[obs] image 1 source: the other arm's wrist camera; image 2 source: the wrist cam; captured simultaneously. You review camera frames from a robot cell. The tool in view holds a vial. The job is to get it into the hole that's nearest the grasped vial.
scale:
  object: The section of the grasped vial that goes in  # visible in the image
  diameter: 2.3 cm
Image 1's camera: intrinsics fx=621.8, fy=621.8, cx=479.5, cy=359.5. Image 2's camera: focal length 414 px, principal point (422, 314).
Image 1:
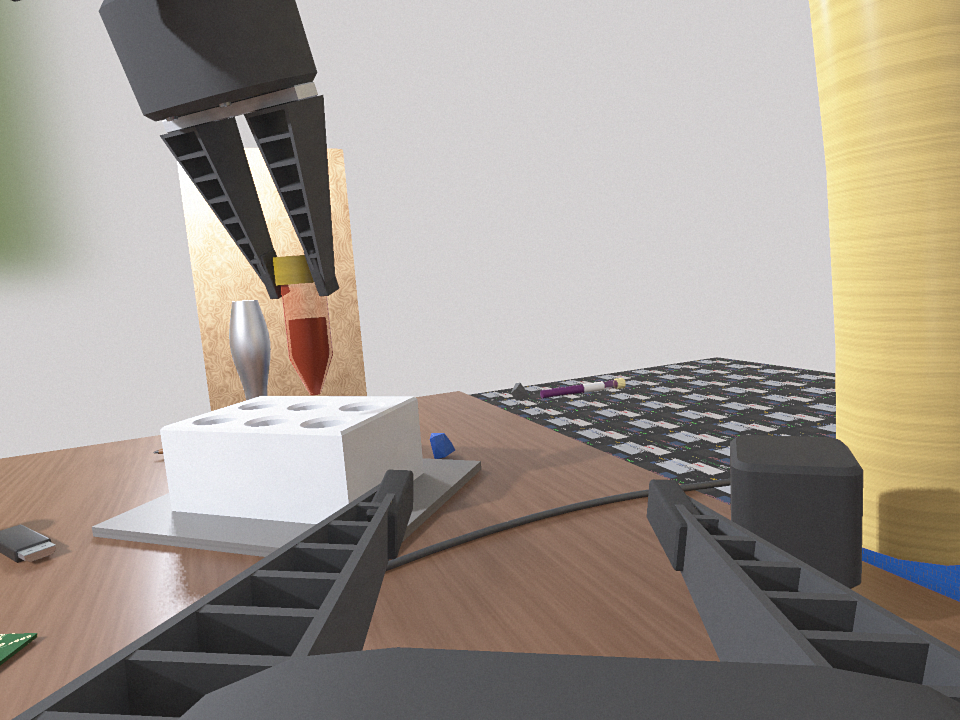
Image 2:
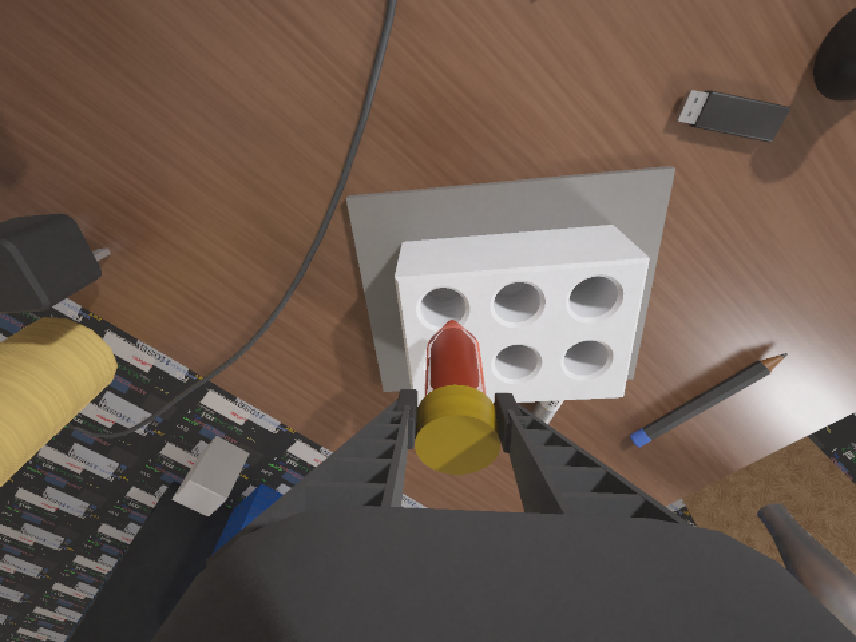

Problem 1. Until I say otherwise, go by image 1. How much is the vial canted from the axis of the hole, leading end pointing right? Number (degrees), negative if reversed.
0.0
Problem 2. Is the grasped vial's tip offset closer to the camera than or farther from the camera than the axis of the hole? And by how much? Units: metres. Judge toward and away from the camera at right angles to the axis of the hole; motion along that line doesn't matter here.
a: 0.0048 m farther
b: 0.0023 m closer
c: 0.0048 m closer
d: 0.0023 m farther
d
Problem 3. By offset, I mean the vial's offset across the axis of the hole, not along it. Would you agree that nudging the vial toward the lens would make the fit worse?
No
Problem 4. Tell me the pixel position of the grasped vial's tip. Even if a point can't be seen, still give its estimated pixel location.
(315, 394)
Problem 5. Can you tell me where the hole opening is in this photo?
(325, 421)
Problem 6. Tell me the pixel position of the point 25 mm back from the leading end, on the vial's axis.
(310, 348)
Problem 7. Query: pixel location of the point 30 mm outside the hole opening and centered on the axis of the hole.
(319, 367)
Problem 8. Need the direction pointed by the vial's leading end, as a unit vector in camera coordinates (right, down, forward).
[0.07, 0.99, 0.14]
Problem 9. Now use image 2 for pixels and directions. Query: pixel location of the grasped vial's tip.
(452, 324)
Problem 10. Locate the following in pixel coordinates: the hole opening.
(443, 309)
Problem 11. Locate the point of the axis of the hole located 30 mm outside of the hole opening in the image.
(443, 343)
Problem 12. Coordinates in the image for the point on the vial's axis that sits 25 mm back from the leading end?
(453, 356)
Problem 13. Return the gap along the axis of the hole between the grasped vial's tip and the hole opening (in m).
0.0153
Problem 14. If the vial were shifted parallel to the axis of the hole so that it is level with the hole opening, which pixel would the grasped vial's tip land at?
(451, 308)
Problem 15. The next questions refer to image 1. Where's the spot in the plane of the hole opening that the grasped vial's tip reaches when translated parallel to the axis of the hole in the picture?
(318, 421)
